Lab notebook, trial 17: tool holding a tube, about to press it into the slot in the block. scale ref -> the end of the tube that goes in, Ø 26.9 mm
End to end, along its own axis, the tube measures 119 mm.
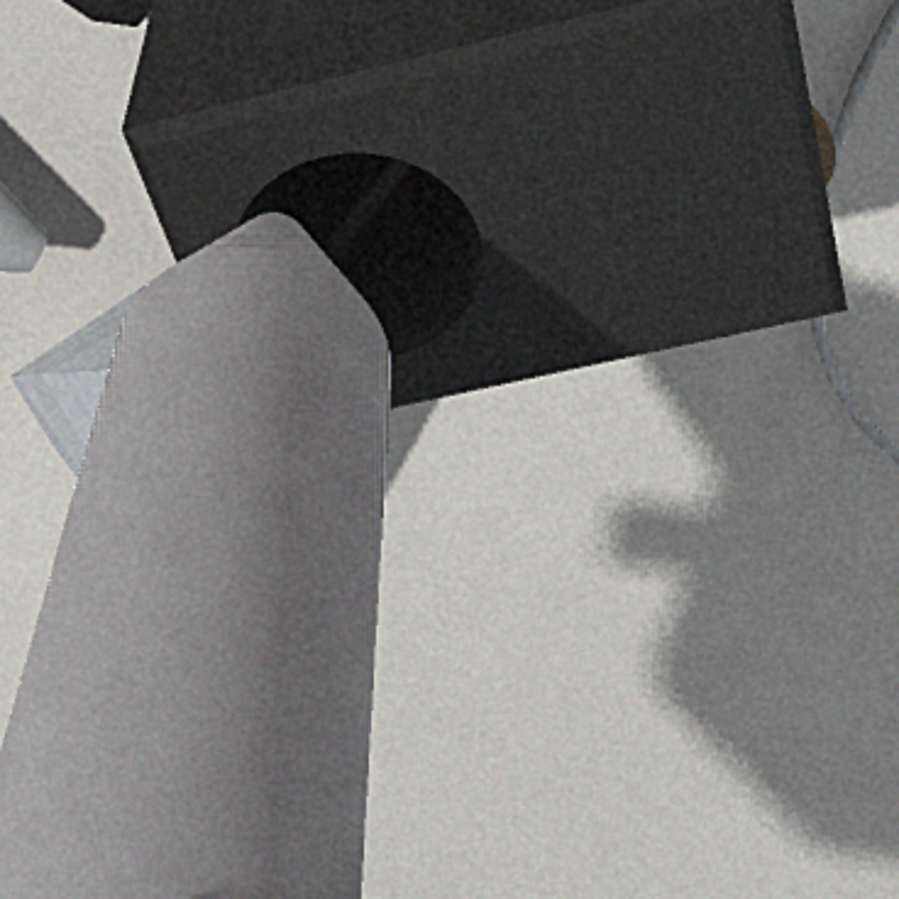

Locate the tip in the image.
(274, 239)

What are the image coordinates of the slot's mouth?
(357, 260)

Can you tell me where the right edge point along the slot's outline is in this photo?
(482, 268)

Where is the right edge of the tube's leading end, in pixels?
(305, 242)

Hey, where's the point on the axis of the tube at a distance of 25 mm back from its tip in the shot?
(252, 371)

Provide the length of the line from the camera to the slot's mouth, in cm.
21.1 cm

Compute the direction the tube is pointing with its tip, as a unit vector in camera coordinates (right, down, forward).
[0.04, -0.52, 0.86]

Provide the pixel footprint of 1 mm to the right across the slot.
8.9

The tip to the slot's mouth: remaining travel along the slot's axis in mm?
5 mm

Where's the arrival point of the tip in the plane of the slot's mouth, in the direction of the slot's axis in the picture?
(277, 215)

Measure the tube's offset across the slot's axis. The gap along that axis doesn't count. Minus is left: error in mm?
-9 mm

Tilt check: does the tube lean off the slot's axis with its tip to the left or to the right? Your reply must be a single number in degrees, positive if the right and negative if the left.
2

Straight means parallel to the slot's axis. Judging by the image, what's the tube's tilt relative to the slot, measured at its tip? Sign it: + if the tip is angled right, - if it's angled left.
2°

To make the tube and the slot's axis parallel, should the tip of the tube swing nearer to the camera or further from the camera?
Nearer

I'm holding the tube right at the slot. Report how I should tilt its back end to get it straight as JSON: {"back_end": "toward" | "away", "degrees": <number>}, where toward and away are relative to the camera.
{"back_end": "away", "degrees": 3}

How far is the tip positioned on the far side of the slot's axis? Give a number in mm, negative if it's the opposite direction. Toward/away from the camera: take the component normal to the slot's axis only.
-5

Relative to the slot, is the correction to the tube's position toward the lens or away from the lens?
Away from the lens
